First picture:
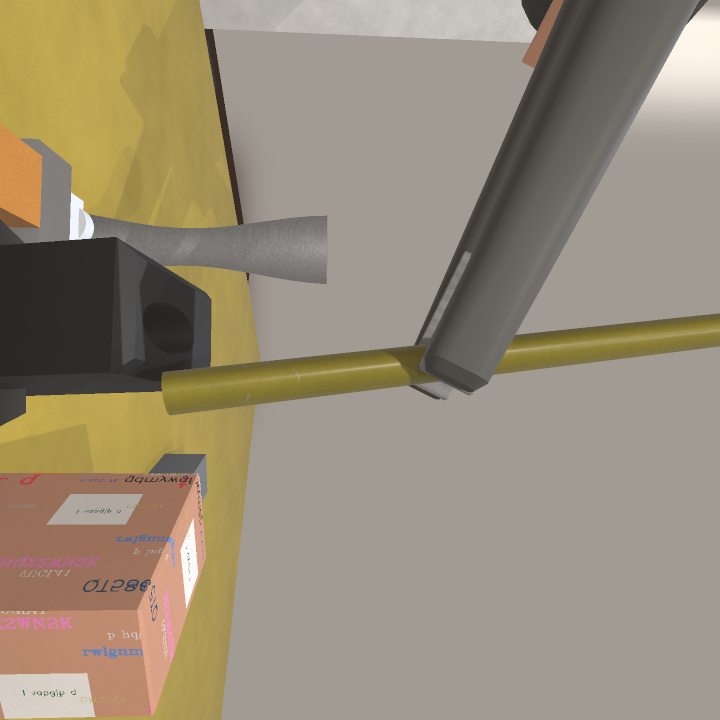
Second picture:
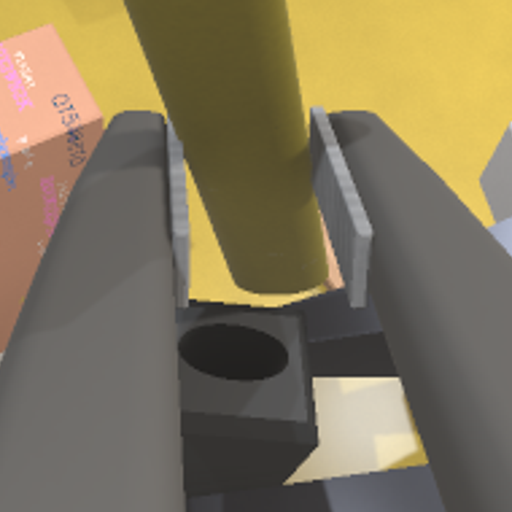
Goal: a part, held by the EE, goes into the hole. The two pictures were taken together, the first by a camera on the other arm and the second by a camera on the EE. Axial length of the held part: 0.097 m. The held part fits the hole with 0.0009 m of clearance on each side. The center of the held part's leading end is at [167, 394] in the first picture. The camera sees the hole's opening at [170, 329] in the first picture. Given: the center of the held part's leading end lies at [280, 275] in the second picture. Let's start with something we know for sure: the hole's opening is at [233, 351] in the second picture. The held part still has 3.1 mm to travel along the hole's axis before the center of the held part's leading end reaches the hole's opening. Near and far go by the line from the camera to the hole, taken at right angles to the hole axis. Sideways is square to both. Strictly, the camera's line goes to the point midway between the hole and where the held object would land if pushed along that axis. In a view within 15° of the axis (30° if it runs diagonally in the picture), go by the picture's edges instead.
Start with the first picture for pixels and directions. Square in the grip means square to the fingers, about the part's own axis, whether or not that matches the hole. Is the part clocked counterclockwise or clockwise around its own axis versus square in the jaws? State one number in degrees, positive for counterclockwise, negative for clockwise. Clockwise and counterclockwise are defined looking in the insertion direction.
0
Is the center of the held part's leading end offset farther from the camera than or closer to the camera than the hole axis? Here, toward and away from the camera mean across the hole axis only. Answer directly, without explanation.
Closer
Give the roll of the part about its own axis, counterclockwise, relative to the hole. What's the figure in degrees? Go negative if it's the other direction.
1
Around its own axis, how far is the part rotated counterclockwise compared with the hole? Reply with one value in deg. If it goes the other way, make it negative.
1
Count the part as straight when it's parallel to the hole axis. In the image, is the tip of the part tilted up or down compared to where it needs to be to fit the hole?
down
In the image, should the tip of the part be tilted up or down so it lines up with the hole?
up
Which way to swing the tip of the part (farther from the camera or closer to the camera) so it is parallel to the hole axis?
Farther
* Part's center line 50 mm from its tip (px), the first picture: [511, 354]
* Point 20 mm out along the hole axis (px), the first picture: [306, 322]
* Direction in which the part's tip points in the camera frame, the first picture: [-0.96, 0.11, -0.26]
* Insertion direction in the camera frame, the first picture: [-0.99, 0.04, 0.13]
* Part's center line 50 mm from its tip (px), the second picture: [234, 108]
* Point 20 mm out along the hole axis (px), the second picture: [273, 286]
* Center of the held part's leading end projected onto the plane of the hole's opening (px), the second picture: [274, 284]
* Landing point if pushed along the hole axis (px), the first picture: [145, 394]
